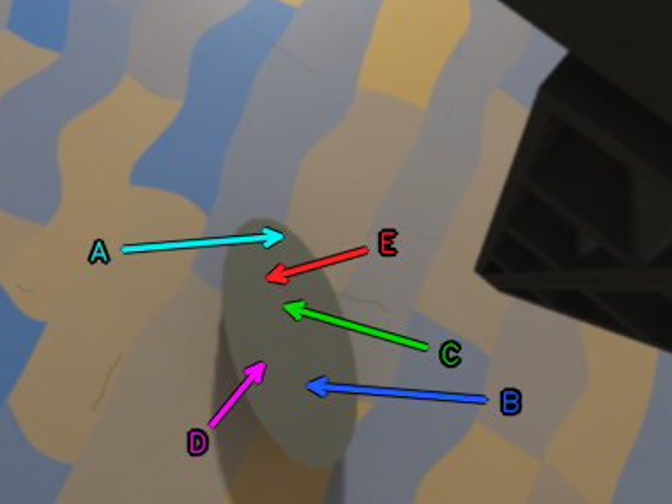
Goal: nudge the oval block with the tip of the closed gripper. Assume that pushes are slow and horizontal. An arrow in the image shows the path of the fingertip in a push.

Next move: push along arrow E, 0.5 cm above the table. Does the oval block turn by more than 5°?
Yes
